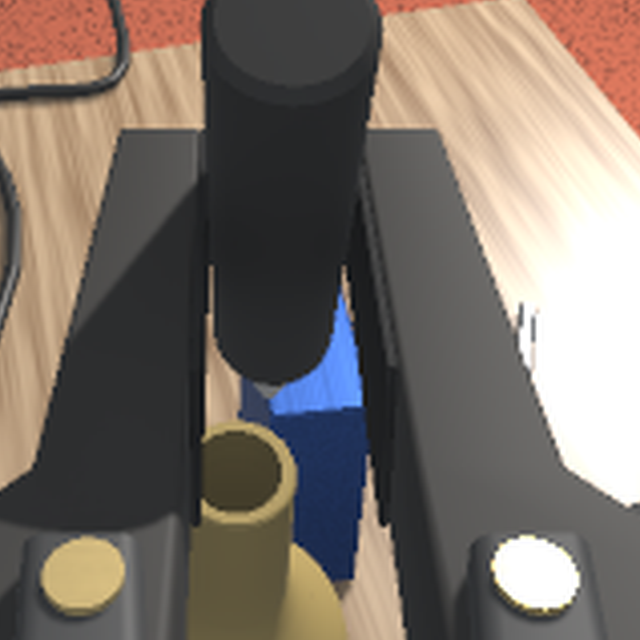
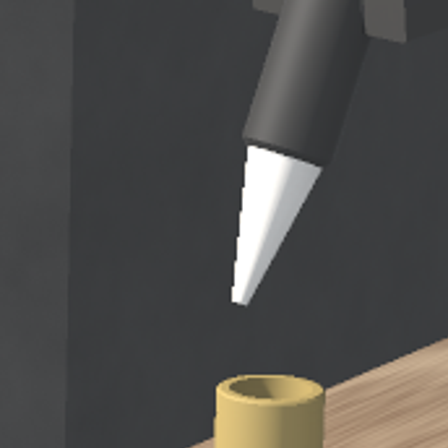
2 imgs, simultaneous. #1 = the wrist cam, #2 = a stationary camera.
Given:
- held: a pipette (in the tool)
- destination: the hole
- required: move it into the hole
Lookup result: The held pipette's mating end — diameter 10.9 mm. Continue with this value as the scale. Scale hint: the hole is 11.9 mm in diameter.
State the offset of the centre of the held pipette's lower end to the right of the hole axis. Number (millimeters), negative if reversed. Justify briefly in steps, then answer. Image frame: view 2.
Leading end at (239, 303), hole at (271, 388)
Gap along the axis ≈ 12.1 mm
Pushed straight in, it lands at (237, 385)
Its miss has a component of 34.0 px to the left
Scale that way ≈ 7.04 px/mm
Offset = 34.0 / 7.04 = 4.8 mm
So: -4.8
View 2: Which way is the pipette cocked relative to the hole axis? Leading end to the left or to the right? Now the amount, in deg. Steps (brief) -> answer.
Leading end at (239, 303)
30 mm back along its center line: (302, 100)
If it were straight, that would be at (246, 94)
The difference has a component of 57.0 px to the right
At about 7.12 px/mm, that's 57.0 / 7.12 = 8.0 mm
Its top leans asin(8.0 / 30) = 15° that way, so its leading end points to the left
So: 15 deg left
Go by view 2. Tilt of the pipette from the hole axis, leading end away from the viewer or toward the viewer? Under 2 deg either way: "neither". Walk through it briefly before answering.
If it were straight, the pipette would be seen about 76° from end-on
It's seen about 90° from end-on
Its top leans 90 - 76 = 14° away from the viewer, so its leading end points toward the viewer
So: toward
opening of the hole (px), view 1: (236, 470)
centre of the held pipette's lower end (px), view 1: (268, 389)
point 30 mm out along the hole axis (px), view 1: (241, 309)
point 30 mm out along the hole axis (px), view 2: (277, 181)
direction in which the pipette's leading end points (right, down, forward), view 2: [-0.30, 0.95, 0.01]
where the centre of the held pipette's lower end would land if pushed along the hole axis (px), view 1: (265, 450)
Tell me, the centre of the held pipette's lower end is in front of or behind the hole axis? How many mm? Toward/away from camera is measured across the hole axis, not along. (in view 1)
3.2 mm behind
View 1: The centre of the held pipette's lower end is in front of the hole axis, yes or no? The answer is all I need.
no
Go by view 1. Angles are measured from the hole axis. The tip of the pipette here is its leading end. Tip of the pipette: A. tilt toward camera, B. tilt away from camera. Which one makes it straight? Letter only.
A
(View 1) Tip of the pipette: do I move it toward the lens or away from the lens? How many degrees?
Toward the lens, 21°
